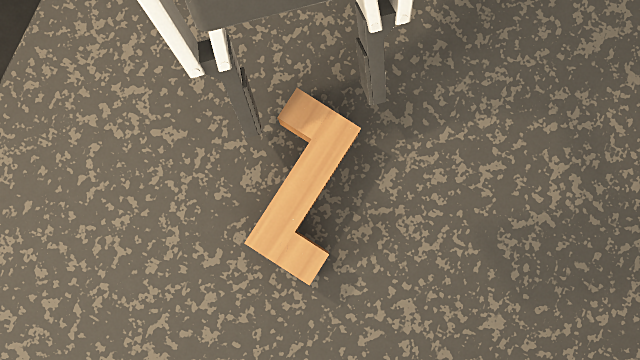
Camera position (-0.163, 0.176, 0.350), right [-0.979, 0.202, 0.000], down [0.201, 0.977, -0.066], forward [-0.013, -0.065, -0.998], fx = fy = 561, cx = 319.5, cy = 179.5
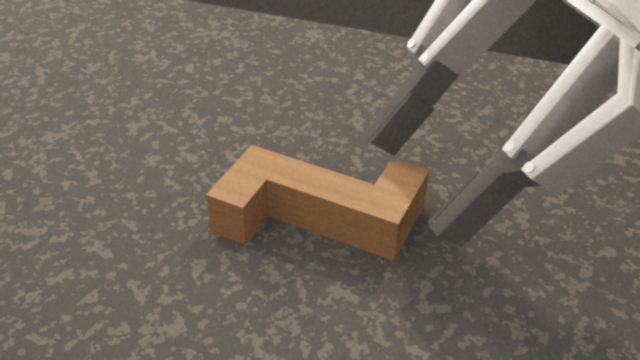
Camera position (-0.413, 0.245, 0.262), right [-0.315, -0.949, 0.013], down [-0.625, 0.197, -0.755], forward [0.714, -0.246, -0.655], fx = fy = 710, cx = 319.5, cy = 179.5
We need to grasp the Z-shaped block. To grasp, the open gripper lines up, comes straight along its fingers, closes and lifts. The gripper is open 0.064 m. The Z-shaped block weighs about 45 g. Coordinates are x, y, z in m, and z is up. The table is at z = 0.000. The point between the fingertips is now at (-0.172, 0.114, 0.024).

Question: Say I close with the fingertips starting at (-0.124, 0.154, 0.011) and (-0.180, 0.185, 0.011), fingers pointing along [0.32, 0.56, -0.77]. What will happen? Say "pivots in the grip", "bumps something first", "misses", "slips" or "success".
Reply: success
